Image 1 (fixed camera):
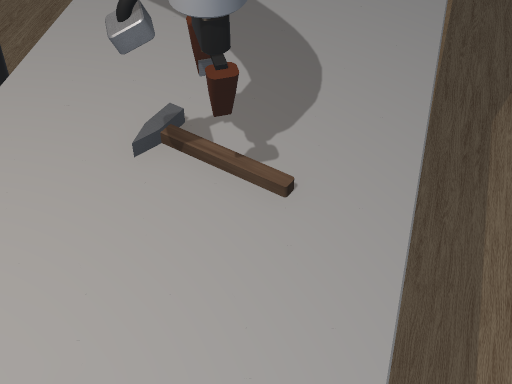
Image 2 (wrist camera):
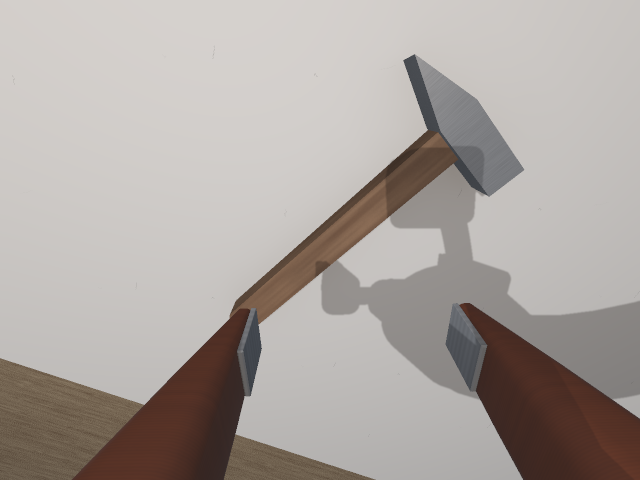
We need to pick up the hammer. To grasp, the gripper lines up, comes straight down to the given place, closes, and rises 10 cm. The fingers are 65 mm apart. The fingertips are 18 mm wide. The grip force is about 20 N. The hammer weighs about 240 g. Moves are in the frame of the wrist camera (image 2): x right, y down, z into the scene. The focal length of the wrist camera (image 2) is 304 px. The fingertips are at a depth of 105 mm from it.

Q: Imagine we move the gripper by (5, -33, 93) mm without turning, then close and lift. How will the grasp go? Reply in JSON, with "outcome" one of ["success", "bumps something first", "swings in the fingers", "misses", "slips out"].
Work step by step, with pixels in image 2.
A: Open fingertips: (295, 236) and (395, 234)
Their height above the table: -4 mm
Way in: a finger hits the hammer at (291, 260).
Answer: {"outcome": "bumps something first"}

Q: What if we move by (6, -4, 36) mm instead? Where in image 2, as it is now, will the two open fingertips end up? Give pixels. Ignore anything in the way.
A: (287, 297) and (427, 294)

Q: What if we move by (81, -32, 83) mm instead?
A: (416, 238) and (522, 235)

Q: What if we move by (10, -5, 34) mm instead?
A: (296, 296) and (439, 292)

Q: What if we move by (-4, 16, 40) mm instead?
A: (268, 338) and (405, 334)
